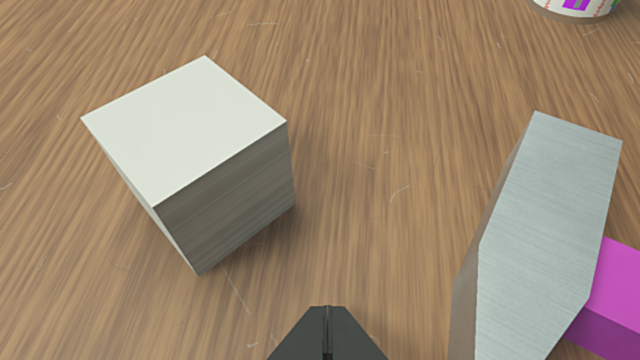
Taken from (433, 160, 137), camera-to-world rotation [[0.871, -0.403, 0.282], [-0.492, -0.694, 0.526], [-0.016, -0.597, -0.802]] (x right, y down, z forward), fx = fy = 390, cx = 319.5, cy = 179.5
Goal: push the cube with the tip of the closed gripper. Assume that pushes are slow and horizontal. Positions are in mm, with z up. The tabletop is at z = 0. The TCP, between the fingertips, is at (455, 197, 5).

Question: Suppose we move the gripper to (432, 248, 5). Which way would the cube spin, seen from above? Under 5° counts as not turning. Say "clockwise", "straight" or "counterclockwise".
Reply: clockwise

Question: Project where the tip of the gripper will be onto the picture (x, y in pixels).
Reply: (211, 224)
